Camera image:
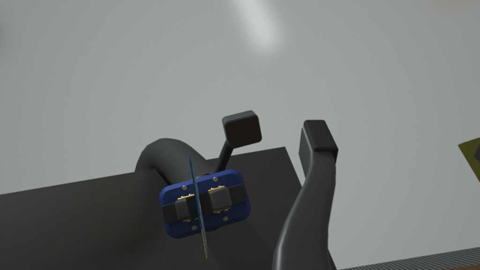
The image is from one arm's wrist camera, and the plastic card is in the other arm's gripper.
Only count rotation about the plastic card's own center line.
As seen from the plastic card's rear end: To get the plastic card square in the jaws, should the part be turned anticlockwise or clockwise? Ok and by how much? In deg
Clockwise, 4.3°
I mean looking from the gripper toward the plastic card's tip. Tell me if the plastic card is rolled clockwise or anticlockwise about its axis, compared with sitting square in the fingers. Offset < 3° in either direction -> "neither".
Anticlockwise
